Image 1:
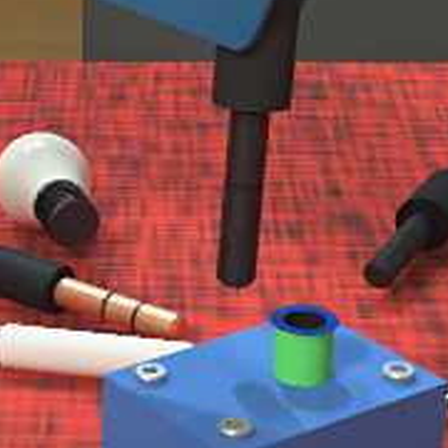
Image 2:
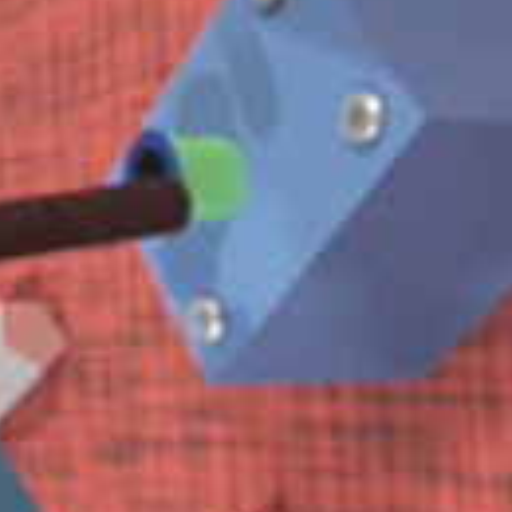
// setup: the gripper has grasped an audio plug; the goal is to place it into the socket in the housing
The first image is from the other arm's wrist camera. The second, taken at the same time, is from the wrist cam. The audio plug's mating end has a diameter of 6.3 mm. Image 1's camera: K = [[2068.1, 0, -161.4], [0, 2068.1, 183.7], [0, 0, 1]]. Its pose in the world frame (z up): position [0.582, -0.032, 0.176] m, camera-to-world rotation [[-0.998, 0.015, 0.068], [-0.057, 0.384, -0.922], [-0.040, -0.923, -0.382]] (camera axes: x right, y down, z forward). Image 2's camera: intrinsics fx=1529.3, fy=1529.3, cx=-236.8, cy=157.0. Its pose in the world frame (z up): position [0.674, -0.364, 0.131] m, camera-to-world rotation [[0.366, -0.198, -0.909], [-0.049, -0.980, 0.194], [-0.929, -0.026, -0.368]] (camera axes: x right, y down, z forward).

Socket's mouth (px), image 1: [304, 320]
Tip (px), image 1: [235, 284]
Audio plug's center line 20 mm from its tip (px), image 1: [245, 164]
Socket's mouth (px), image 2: [149, 176]
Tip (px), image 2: [180, 203]
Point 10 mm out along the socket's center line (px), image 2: [75, 174]
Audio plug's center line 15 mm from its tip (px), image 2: [57, 222]
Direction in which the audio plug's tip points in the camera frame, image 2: [0.94, -0.12, 0.33]
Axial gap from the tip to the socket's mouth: 4.2 mm
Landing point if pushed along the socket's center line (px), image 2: [212, 203]
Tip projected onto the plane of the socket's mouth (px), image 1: [234, 307]
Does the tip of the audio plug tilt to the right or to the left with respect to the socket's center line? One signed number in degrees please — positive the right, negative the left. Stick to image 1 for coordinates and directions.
-3
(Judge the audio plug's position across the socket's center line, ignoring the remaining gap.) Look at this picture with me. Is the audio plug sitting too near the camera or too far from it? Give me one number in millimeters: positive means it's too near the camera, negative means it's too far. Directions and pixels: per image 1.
-3.3 mm
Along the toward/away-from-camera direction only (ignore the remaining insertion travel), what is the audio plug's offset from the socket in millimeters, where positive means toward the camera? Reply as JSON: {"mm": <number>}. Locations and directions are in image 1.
{"mm": -3.3}
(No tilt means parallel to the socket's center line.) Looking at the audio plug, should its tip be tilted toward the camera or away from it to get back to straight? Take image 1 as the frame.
away
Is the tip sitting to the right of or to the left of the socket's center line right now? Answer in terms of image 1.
Left
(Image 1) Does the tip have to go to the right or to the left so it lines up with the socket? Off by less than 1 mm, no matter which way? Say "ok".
Right
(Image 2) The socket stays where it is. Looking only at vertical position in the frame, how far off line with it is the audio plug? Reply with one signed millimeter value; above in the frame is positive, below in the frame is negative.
-2.8 mm
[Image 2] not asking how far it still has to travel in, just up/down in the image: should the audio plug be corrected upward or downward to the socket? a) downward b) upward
b
